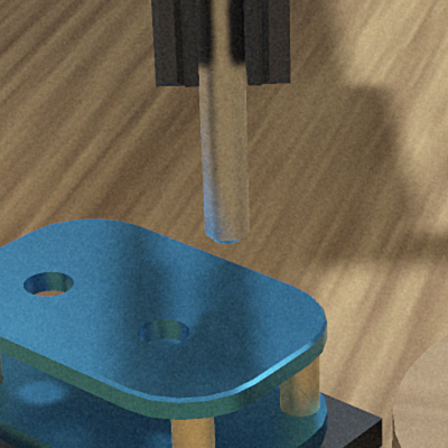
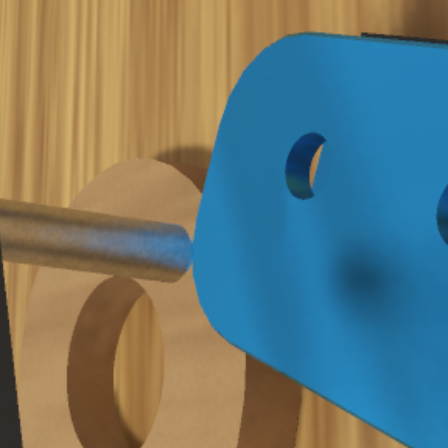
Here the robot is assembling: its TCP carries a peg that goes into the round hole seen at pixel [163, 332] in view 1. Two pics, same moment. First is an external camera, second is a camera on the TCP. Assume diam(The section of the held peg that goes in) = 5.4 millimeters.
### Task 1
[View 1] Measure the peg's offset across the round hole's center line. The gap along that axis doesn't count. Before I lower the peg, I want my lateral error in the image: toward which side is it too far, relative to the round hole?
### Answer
The right.

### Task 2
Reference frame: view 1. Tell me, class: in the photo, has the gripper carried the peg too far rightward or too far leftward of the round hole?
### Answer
It has carried it too far rightward.

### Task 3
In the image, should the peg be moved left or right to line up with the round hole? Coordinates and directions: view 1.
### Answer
Left

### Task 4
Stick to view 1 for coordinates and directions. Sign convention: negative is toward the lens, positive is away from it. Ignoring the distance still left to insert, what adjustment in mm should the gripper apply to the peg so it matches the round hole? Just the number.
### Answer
-6.2
